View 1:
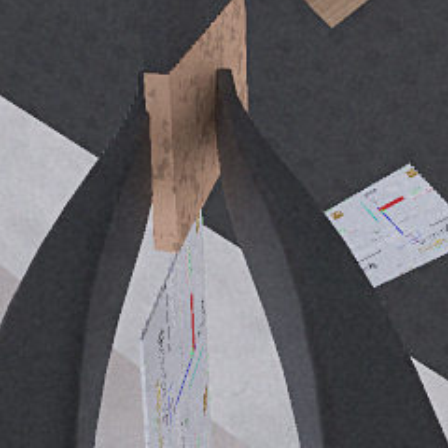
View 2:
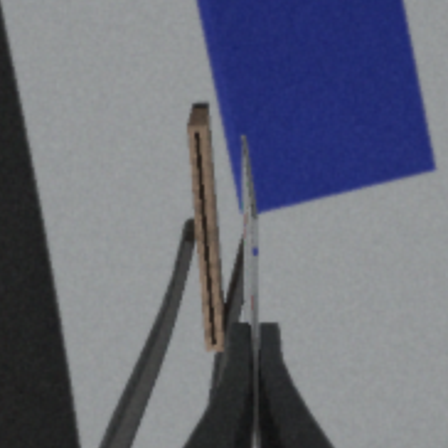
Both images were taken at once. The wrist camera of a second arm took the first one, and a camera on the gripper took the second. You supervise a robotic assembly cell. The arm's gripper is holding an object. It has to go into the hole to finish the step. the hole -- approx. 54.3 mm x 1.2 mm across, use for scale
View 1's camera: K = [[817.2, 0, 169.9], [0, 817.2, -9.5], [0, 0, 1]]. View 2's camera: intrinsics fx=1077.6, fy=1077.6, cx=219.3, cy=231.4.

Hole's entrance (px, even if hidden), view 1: [207, 177]
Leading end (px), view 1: [174, 261]
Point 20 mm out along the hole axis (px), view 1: [211, 258]
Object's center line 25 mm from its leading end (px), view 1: [178, 352]
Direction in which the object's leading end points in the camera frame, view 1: [-0.05, -0.96, -0.27]
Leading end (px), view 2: [245, 254]
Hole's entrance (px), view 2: [205, 241]
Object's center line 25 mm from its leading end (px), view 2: [247, 284]
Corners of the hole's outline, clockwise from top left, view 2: [194, 136], [199, 136], [216, 340], [211, 341]
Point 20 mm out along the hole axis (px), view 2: [204, 261]
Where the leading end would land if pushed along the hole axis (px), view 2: [243, 230]
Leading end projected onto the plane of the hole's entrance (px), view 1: [169, 169]
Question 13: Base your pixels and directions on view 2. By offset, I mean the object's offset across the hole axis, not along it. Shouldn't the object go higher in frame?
No
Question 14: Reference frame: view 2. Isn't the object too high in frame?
Yes
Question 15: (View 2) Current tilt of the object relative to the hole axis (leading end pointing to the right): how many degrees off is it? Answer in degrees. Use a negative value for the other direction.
0
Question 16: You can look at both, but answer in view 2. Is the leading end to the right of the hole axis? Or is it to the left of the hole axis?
Right
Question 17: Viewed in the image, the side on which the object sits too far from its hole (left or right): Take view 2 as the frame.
Right
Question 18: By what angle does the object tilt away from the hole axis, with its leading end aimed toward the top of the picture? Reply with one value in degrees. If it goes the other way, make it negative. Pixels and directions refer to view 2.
0
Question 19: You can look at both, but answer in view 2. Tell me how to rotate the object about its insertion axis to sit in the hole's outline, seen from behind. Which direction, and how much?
Counterclockwise, 3 degrees
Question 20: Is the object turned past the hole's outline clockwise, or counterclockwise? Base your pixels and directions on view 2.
clockwise
